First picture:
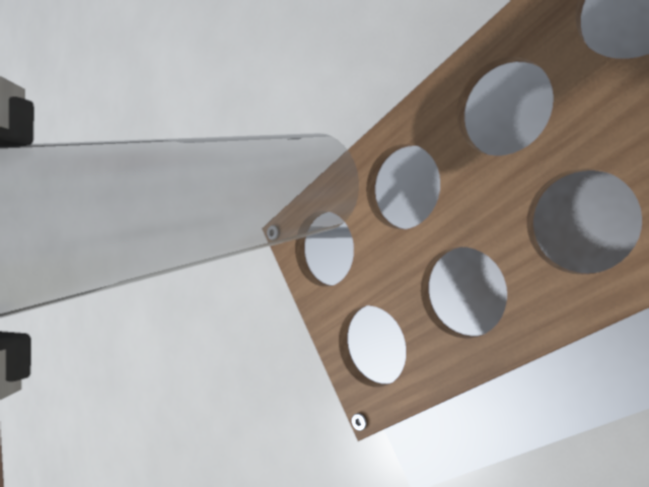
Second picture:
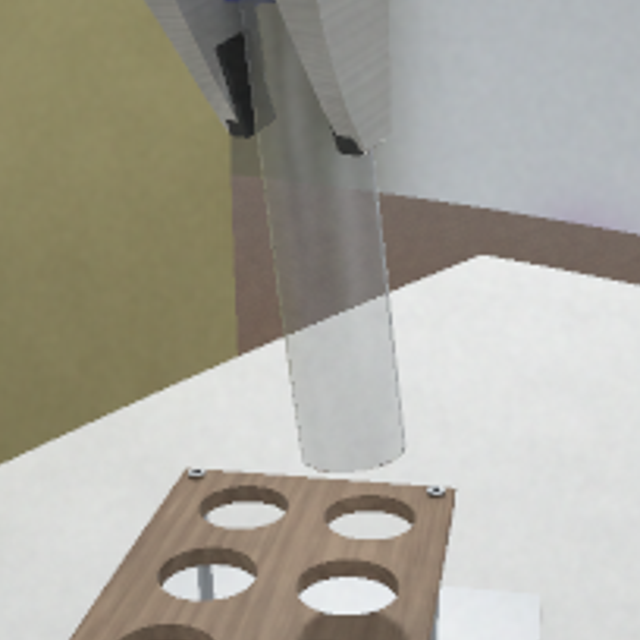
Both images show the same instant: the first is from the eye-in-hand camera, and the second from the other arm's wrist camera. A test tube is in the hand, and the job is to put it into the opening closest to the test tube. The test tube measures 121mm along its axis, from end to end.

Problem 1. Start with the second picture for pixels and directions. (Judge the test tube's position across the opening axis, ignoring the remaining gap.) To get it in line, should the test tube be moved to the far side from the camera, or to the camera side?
To the camera side, 3.2 mm.
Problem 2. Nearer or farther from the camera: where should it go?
nearer
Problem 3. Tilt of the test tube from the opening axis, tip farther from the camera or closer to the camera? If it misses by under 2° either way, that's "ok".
Closer
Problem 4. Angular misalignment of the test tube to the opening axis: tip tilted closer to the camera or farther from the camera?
Closer
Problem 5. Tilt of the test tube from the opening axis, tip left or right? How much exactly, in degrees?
7° right
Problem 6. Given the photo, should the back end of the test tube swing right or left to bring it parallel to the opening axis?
Right
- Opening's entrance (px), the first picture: (401, 186)
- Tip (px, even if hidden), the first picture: (321, 182)
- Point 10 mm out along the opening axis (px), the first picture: (383, 184)
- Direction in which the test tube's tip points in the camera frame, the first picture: [0.62, -0.18, 0.76]
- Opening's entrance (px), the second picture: (347, 586)
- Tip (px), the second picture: (354, 456)
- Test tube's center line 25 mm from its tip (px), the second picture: (341, 355)
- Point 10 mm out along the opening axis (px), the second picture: (347, 552)
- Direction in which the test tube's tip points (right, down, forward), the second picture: [0.12, 0.92, 0.37]
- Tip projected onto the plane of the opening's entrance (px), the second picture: (354, 579)
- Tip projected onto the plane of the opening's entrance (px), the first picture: (391, 190)
